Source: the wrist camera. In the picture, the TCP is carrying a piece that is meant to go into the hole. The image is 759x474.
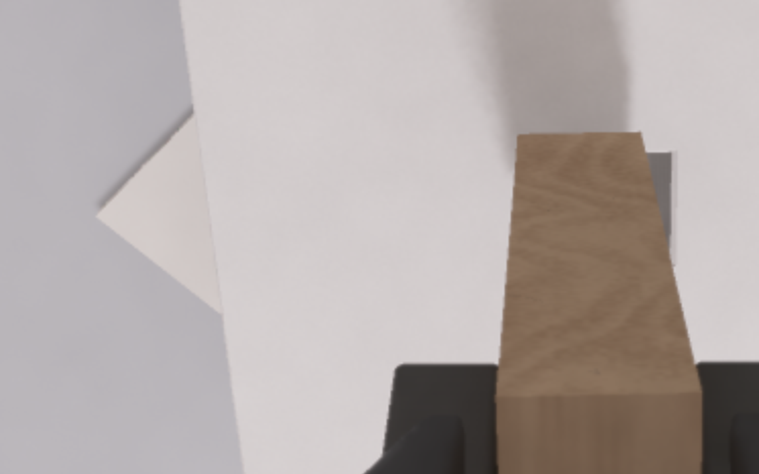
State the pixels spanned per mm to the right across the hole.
6.6
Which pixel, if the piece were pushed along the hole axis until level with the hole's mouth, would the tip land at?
(579, 155)
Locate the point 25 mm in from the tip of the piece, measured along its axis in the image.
(583, 246)
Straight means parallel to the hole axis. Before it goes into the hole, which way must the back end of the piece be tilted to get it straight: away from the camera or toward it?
The back end must be tilted 10° away from the camera.
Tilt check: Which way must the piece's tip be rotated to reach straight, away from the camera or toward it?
The tip must be rotated 10° toward the camera.
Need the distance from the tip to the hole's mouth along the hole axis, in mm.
12.3 mm
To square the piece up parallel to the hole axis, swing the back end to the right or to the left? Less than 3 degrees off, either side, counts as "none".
none
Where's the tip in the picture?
(580, 192)
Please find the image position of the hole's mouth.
(611, 210)
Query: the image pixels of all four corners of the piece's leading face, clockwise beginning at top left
(517, 133), (641, 131), (641, 249), (520, 251)
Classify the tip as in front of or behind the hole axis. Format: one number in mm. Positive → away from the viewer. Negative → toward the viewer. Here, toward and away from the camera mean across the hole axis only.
-9.2
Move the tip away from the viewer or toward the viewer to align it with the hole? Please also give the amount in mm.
away, 9.2 mm
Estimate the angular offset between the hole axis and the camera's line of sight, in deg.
27 degrees
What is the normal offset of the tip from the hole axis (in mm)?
10.2 mm
